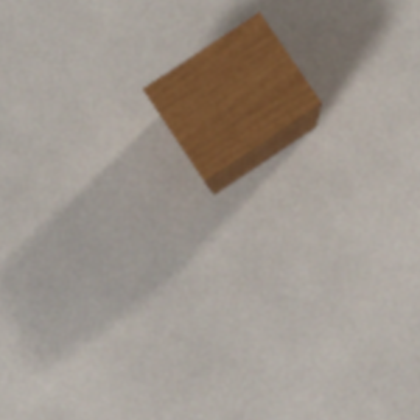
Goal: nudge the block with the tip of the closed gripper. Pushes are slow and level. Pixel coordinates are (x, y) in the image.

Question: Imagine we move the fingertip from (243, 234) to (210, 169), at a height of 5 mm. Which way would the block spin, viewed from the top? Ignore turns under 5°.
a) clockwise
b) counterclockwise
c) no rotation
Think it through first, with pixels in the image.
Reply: In the image, it goes mostly up.
The center of mass is at (235, 109). Projected to the push's height, it's at (237, 118).
The push's line passes left of the center of mass.
Pushing up, left of the center of mass, turns it clockwise.
Answer: a
